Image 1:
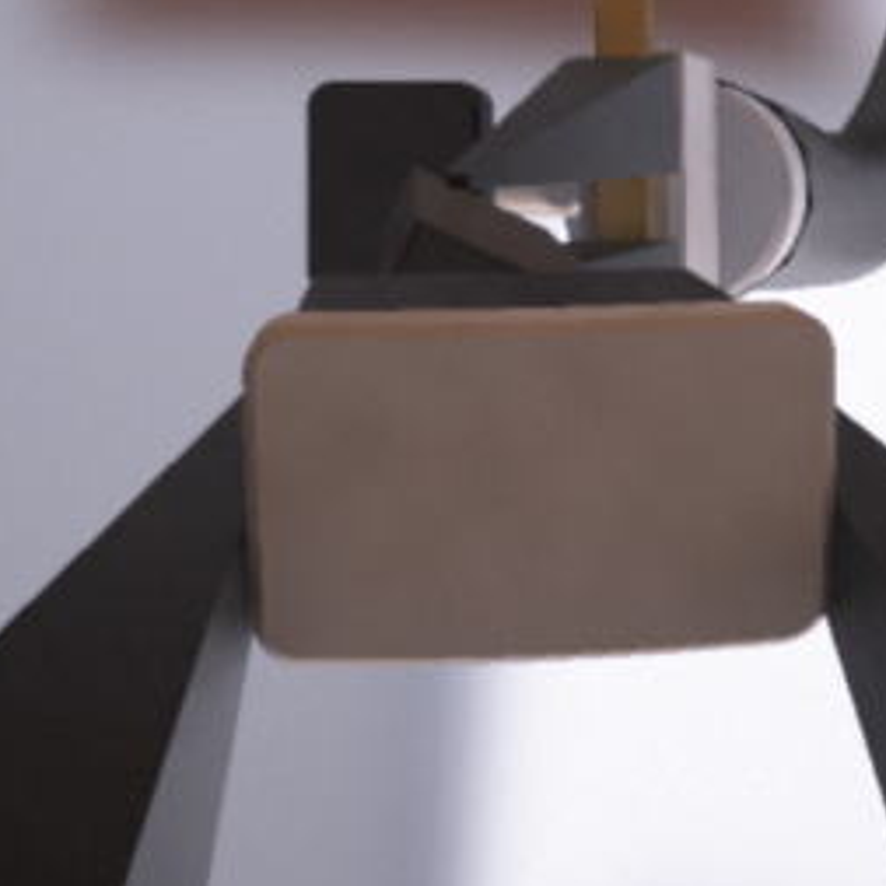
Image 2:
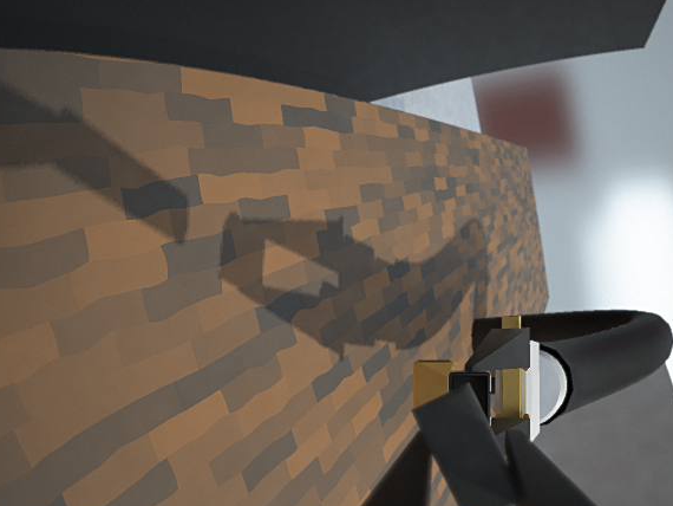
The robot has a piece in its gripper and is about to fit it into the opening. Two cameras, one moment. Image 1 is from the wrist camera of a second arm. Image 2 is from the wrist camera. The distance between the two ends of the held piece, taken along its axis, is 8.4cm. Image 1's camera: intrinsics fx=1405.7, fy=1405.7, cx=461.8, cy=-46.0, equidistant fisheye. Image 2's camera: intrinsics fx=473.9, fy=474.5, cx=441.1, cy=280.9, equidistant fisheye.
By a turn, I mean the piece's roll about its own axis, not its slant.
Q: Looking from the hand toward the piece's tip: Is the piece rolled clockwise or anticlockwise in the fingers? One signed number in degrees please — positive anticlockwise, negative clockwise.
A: +25.8
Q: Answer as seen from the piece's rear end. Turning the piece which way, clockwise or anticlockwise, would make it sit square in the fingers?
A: Clockwise
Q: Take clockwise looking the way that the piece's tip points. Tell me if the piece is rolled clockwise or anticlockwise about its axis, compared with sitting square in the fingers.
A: Anticlockwise
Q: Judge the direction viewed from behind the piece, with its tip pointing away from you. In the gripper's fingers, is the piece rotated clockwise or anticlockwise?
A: Anticlockwise
